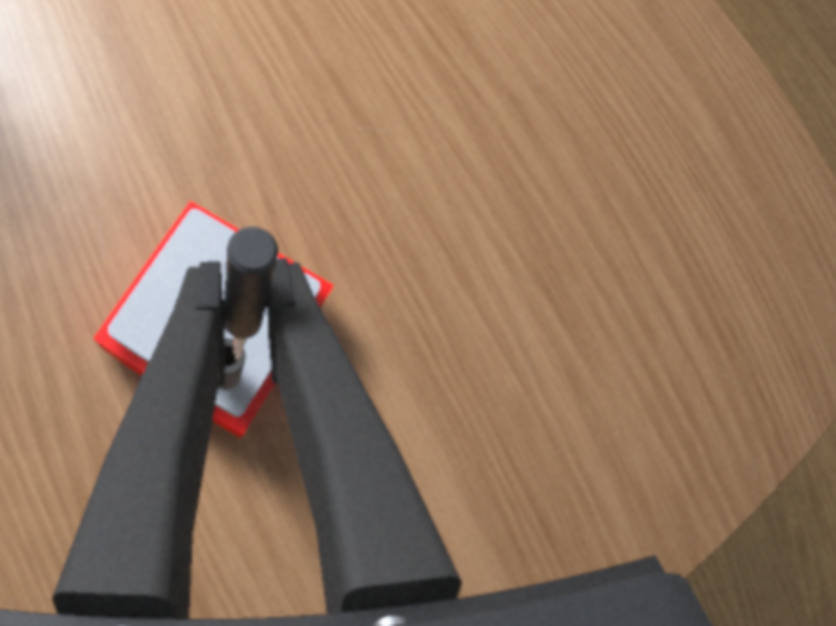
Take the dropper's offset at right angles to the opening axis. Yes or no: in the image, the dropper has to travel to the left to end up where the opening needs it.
Yes

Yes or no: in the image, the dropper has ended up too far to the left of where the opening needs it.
No

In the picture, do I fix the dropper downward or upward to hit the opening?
Fix it upward in the picture.

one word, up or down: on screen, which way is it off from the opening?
down

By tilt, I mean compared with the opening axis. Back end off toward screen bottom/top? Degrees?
Toward screen top, 4°

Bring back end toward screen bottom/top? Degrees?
Toward screen bottom, 4°
